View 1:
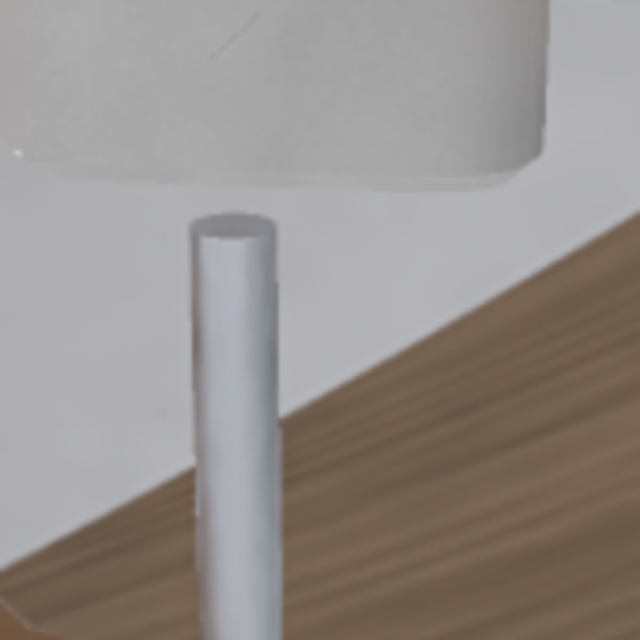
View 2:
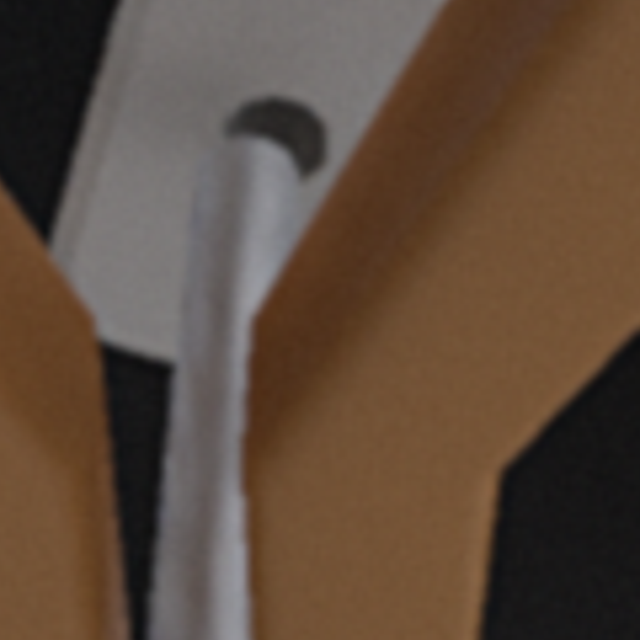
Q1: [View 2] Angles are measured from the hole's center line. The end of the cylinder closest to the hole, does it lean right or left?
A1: It leans left.

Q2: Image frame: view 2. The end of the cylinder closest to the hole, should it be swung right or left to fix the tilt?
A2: It should be swung right.

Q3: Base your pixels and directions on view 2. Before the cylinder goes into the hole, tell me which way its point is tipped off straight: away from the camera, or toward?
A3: Toward

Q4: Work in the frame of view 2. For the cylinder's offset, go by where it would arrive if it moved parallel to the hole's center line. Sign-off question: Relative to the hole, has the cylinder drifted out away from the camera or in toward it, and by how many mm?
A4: In toward the camera, 1 mm

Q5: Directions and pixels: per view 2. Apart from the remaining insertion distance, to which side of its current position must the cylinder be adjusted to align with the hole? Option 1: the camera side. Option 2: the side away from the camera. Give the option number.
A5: 2

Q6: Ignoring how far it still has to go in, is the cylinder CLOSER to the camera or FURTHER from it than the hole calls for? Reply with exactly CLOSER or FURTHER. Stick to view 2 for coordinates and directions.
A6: CLOSER

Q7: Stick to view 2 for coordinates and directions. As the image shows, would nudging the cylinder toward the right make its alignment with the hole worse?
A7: No

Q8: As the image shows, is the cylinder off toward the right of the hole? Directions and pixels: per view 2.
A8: No

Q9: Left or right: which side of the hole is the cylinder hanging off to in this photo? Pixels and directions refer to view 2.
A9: left
